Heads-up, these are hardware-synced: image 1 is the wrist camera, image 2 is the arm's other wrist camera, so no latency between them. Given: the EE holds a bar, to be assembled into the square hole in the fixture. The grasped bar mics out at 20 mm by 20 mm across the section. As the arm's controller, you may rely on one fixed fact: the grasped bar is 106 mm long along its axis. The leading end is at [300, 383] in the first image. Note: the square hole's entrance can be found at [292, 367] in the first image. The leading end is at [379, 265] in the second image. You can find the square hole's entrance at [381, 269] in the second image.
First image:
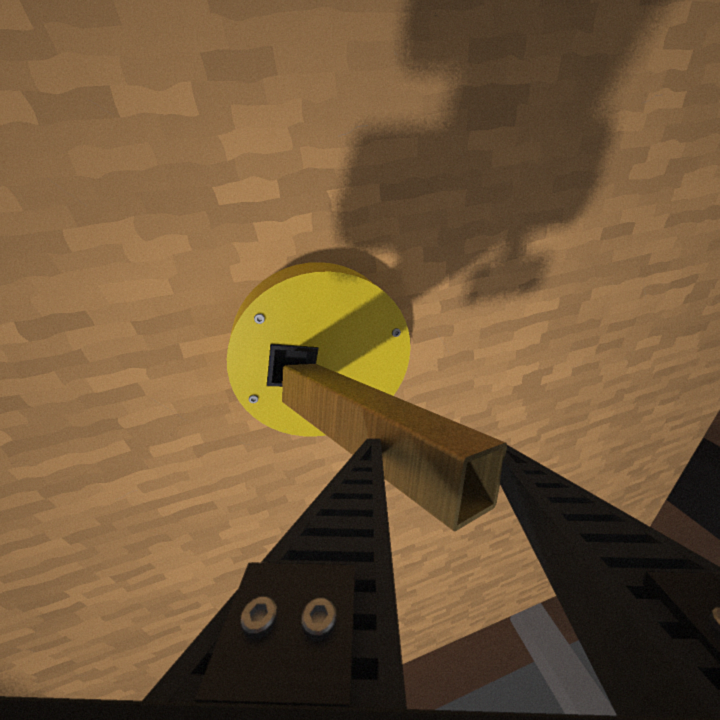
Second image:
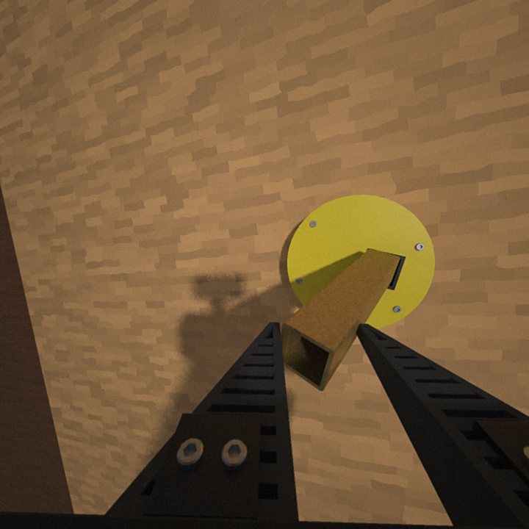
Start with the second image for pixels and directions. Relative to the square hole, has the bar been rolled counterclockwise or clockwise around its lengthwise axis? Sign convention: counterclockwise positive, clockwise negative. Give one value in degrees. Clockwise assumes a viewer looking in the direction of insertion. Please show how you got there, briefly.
Across its leading end, its midline runs from [365, 260] to [395, 270]
Matched to the square hole, that would run from [365, 260] to [395, 270]
So it's rolled about 0°
Final answer: 0

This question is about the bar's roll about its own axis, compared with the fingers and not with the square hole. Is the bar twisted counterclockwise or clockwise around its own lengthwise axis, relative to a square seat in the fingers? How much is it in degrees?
6° clockwise

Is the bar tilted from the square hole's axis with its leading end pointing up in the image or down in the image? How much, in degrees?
12° up

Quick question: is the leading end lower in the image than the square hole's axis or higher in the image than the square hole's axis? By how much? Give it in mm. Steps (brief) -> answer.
Leading end at [379, 265], square hole at [381, 269]
Gap along the axis ≈ 10.2 mm
Pushed straight in, it lands at [377, 263]
Its miss has a component of 5.7 px up in the image
Scale that way ≈ 1.35 px/mm
Offset = 5.7 / 1.35 = 4.2 mm
Final answer: 4.2 mm higher

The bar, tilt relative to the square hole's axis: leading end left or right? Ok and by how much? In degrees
21° right

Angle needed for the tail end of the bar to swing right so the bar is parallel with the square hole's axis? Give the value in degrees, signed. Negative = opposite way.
21
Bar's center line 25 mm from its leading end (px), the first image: [324, 396]
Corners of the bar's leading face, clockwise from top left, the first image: [283, 365], [318, 363], [316, 399], [281, 403]
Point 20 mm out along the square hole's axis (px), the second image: [386, 274]
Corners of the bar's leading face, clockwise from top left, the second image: [369, 247], [400, 256], [390, 283], [361, 272]
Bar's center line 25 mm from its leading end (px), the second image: [369, 277]
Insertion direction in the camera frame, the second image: [0.31, -0.13, 0.94]
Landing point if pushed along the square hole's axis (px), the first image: [298, 373]
